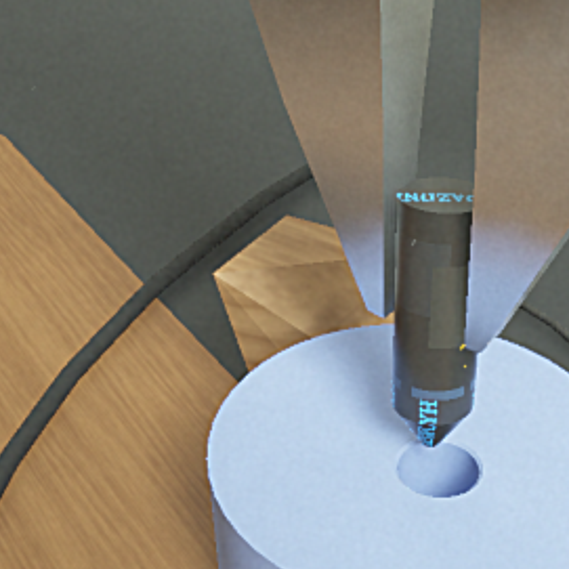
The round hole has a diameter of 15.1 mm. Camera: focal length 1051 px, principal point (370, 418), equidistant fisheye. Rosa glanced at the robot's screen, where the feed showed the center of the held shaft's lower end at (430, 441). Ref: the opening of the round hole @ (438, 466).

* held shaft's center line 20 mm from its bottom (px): (435, 347)
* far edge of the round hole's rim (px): (441, 439)
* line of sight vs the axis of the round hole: 48°
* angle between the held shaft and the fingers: 5°
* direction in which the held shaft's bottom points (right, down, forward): [-0.02, 0.82, 0.57]
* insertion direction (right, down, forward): [-0.03, 0.76, 0.64]
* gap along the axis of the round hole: 2.5 mm
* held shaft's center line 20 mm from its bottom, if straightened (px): (438, 353)
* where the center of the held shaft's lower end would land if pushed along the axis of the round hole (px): (429, 451)
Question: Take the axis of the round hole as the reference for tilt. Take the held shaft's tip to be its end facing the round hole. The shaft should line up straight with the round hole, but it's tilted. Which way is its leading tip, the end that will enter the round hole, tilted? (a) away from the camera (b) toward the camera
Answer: b
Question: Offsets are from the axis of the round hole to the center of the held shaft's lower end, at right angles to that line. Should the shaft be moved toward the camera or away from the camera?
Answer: toward the camera
